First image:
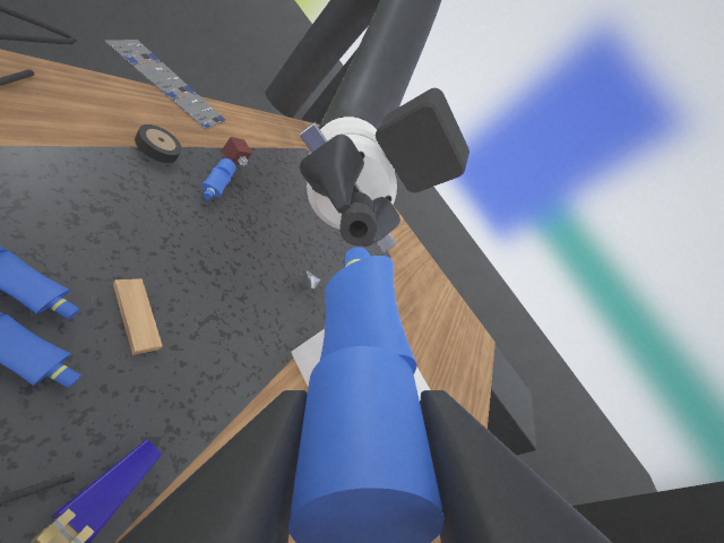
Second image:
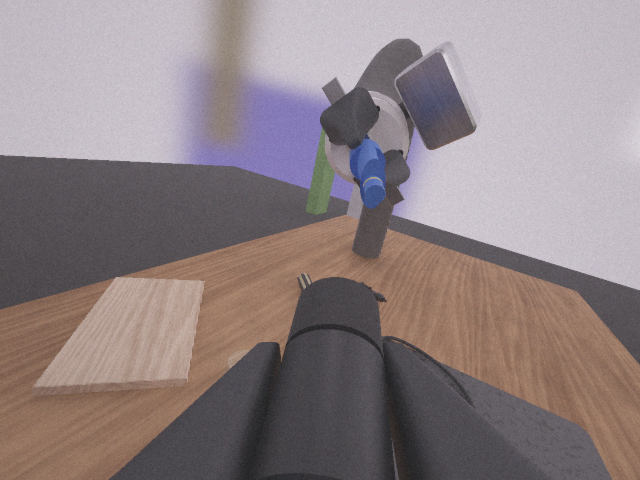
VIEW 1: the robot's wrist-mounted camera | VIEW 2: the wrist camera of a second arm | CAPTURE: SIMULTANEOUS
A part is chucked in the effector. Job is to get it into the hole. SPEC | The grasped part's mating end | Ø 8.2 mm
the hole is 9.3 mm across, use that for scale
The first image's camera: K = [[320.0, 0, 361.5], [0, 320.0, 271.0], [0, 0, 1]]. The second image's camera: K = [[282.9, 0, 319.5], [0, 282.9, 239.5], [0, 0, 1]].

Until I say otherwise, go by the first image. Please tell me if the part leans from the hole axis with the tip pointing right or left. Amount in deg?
1° left
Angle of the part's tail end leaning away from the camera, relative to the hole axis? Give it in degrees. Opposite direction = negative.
1
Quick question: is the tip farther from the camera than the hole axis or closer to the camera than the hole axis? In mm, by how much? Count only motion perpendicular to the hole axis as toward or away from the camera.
13.1 mm closer
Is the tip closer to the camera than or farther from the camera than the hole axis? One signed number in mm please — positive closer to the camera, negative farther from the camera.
13.1
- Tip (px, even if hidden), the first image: (357, 258)
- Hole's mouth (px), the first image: (358, 229)
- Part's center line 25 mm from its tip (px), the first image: (359, 304)
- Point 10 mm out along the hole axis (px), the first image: (358, 237)
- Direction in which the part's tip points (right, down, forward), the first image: [-0.03, -0.50, 0.86]
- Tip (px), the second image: (375, 194)
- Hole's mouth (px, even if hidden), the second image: (337, 309)
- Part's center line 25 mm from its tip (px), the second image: (370, 176)
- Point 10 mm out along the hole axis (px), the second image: (340, 282)
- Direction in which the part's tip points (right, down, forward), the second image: [-0.09, 0.47, -0.88]
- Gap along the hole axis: 58.4 mm
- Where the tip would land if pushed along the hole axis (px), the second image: (390, 286)
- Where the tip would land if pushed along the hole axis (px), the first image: (357, 203)
